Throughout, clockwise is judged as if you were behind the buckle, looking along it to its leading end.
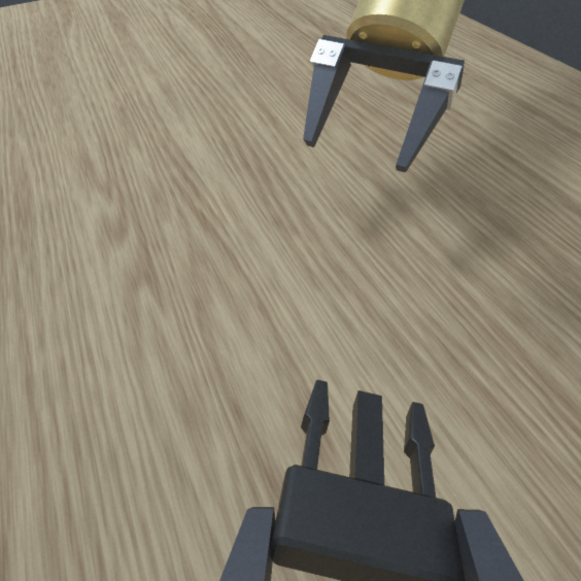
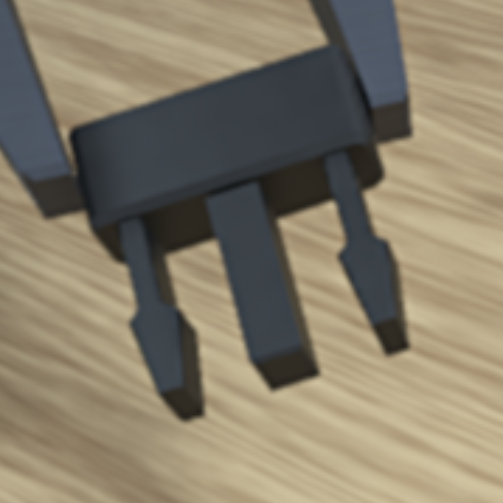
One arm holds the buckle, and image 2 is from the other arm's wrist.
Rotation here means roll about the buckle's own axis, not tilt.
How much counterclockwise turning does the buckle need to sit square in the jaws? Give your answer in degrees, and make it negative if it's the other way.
11.8
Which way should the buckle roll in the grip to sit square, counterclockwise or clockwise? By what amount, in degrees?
11.8° counterclockwise
